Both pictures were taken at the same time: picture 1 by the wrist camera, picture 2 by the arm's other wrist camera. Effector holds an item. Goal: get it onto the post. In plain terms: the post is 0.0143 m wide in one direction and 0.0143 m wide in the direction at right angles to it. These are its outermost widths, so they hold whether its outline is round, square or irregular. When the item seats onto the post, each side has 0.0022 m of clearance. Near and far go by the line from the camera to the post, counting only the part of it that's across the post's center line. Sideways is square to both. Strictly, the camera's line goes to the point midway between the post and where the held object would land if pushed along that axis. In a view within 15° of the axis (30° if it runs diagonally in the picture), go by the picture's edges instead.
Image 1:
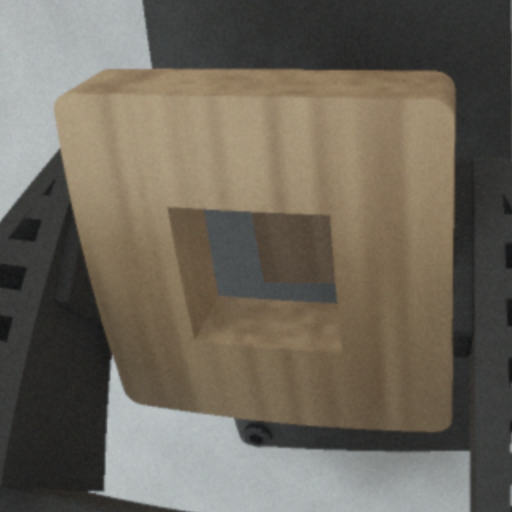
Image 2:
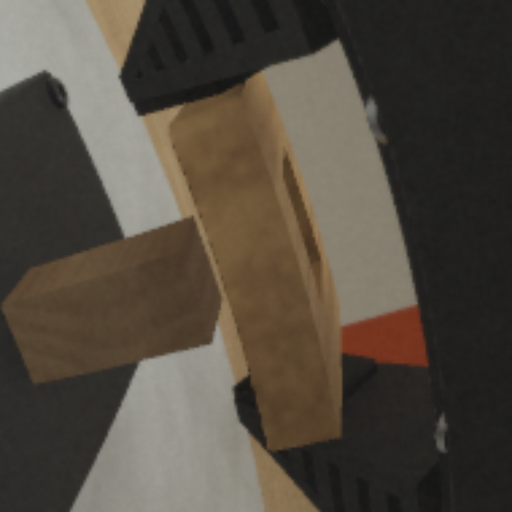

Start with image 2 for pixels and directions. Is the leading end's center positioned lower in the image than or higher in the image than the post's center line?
higher
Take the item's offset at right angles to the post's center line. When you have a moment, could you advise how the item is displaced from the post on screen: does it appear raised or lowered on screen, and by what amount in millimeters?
Raised, 3 mm
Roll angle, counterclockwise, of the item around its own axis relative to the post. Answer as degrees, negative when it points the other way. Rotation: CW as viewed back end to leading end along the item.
-3
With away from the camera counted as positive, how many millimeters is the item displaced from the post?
3 mm
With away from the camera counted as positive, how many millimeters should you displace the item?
-3 mm
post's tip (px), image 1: (305, 239)
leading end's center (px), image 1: (276, 240)
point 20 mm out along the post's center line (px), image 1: (271, 327)
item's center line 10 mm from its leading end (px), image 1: (256, 283)
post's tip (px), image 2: (203, 277)
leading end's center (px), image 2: (242, 242)
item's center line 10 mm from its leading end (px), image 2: (303, 222)
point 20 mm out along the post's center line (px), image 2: (327, 238)
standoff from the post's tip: 7 mm
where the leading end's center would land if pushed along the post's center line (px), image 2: (202, 255)
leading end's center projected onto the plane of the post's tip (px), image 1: (288, 215)
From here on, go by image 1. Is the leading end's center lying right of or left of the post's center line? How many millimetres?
3 mm left
